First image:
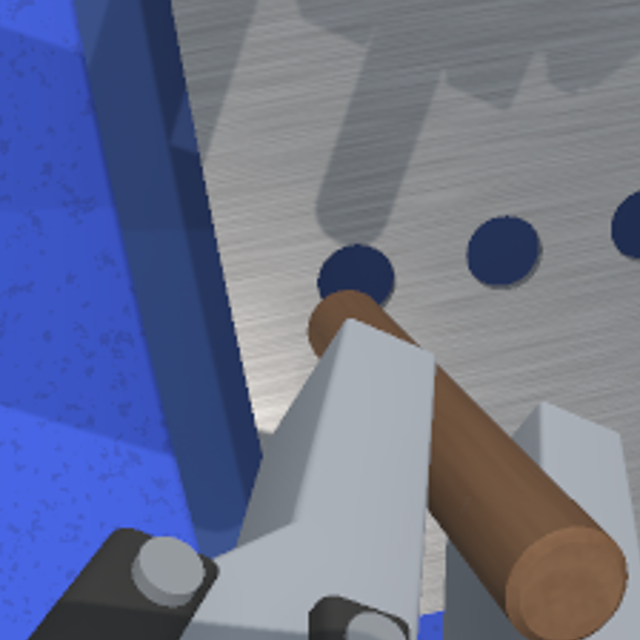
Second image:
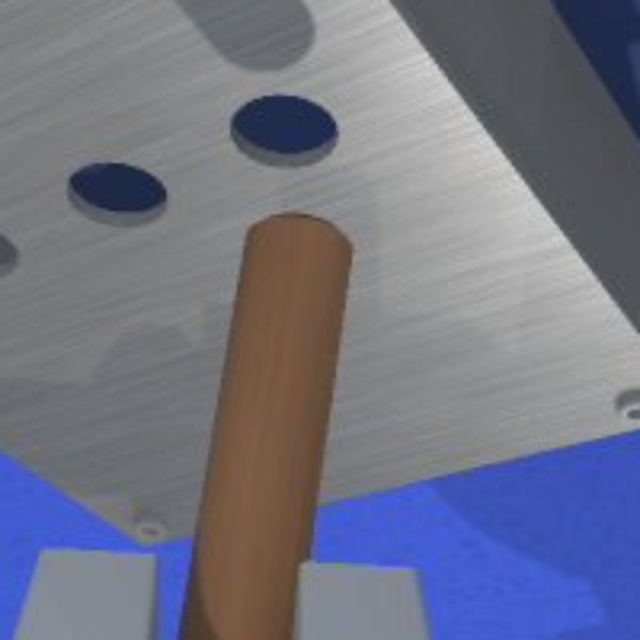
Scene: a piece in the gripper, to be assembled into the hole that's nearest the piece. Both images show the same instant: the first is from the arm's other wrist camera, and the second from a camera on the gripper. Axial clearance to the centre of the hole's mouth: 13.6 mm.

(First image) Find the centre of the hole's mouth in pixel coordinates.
[356, 282]
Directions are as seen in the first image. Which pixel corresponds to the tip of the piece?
[345, 327]
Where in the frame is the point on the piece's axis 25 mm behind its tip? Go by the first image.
[399, 391]
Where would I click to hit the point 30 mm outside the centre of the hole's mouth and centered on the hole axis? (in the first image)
[388, 370]
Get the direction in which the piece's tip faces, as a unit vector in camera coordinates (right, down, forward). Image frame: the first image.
[-0.32, -0.25, 0.91]
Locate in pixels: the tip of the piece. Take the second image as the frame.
[300, 237]
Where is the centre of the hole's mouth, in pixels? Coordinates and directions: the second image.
[284, 132]
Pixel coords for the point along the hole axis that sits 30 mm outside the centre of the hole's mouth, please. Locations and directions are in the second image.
[262, 405]
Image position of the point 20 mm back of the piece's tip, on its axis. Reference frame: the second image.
[268, 443]
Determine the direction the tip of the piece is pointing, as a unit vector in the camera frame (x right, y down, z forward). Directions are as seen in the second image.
[0.14, -0.92, 0.36]
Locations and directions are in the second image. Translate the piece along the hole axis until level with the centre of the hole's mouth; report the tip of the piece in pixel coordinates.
[309, 118]
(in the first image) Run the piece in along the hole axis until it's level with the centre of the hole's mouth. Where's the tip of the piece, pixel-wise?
[334, 290]
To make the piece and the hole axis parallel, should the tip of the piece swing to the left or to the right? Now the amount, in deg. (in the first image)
right, 7.9 degrees
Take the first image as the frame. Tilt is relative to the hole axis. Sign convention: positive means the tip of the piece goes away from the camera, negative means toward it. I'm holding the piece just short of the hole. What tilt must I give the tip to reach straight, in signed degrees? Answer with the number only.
-2.5
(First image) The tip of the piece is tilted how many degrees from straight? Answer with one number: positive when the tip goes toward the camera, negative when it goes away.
-2.5°
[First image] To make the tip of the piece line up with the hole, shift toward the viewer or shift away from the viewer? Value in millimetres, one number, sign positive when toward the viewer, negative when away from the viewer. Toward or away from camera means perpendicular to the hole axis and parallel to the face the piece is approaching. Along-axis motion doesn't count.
0.1
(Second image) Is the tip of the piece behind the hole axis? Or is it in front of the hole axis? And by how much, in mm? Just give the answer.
in front, 2.2 mm
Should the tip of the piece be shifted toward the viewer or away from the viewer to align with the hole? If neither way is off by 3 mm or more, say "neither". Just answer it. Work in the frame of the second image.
neither
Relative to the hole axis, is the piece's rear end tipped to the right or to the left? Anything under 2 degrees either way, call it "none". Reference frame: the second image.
left
